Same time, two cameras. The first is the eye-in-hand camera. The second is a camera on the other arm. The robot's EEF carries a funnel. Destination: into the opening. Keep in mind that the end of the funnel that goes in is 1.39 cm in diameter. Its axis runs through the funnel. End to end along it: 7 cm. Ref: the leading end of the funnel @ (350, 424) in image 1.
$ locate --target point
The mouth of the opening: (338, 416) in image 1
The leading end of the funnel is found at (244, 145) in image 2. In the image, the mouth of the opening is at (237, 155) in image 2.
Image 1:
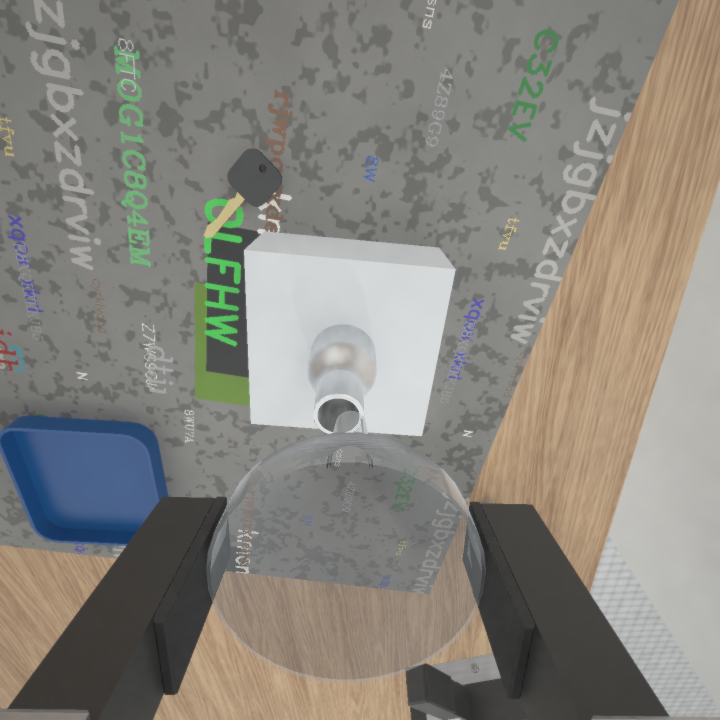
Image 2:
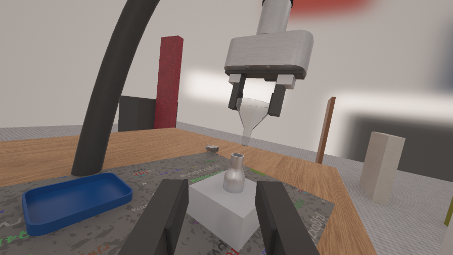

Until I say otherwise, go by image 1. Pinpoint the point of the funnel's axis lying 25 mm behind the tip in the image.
(349, 461)

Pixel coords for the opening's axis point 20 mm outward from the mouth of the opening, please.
(335, 448)

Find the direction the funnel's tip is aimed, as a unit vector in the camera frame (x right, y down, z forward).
[-0.01, -0.30, 0.96]

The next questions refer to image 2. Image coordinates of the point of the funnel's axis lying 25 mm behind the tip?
(247, 130)

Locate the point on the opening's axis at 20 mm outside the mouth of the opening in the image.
(239, 142)

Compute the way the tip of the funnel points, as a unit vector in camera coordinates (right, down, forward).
[-0.23, 0.97, -0.03]

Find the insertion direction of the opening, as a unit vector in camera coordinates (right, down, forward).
[-0.13, 0.98, 0.12]

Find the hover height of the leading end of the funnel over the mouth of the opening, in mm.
16

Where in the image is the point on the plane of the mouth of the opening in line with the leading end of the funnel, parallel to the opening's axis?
(242, 155)

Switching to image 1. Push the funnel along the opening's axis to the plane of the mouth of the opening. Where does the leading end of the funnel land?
(351, 401)

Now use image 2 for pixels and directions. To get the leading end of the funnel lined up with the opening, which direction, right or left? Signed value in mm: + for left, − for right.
8

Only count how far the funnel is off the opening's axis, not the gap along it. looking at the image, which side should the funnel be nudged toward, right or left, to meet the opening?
left

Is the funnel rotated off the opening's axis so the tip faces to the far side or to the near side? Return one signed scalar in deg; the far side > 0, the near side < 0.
-9

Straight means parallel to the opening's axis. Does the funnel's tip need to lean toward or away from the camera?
It needs to lean away from the camera.

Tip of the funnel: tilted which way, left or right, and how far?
5° to the left

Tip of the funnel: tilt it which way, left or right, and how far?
5° to the right

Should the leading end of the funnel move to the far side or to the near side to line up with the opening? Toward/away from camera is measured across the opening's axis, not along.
near side

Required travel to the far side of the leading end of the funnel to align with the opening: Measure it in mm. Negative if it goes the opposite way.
-4
